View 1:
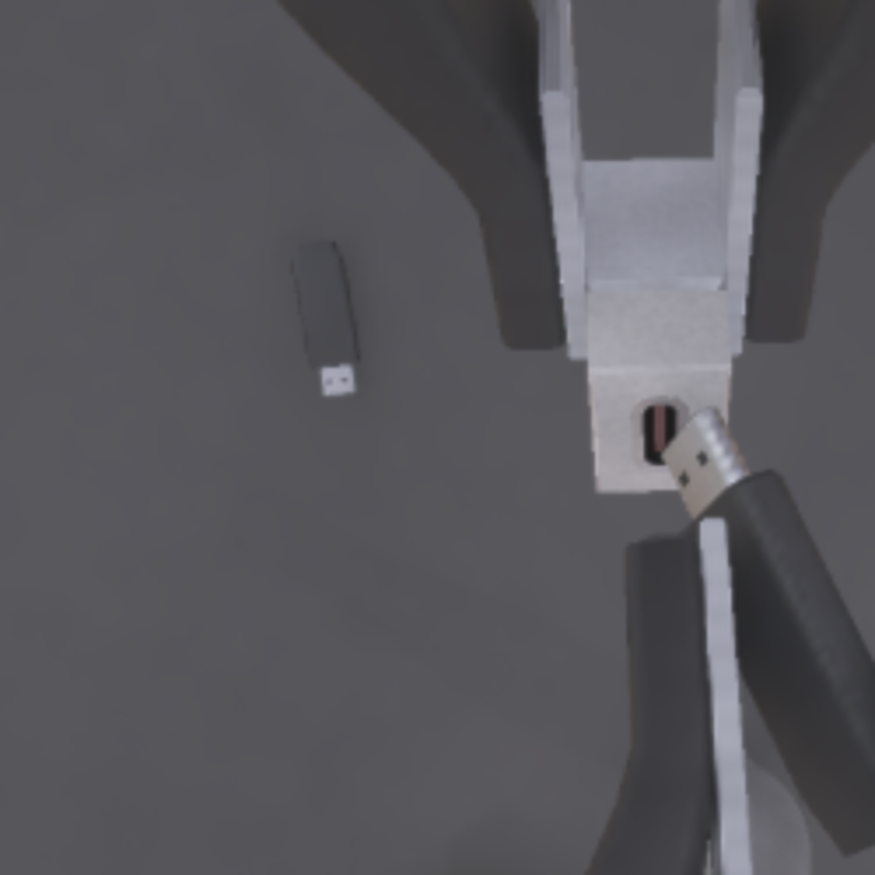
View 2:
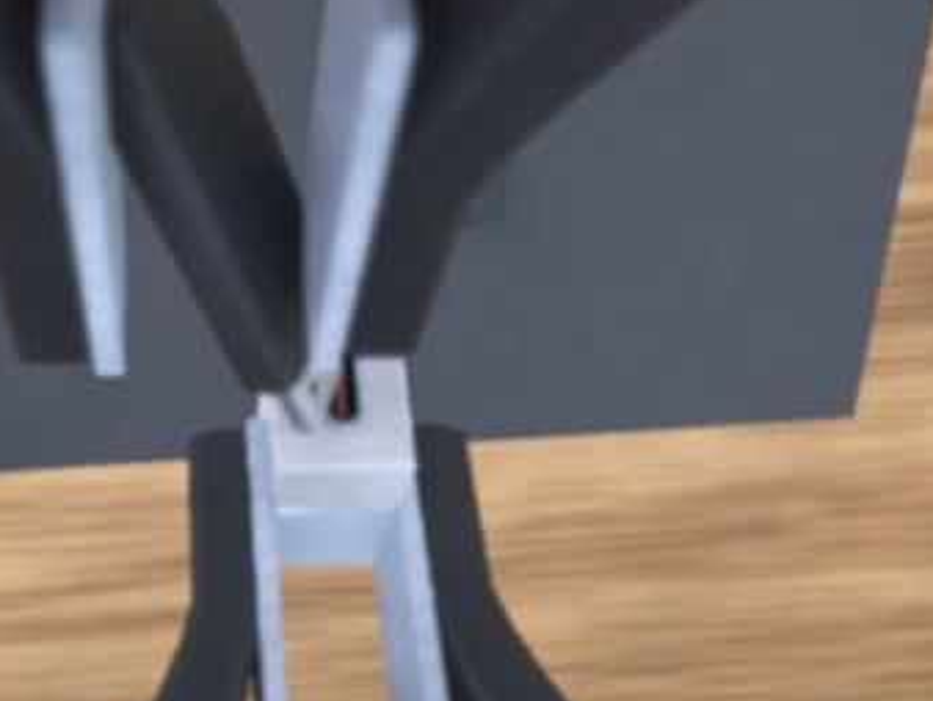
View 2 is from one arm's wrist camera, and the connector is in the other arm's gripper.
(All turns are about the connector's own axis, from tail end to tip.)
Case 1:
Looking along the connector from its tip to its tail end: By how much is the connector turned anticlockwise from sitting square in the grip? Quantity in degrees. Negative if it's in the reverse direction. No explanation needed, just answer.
24.5

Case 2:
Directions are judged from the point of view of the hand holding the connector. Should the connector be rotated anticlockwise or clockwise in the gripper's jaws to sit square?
Anticlockwise

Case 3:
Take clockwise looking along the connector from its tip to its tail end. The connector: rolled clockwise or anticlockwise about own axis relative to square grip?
Anticlockwise

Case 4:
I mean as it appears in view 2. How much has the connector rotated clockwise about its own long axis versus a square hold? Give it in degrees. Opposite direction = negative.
24.5
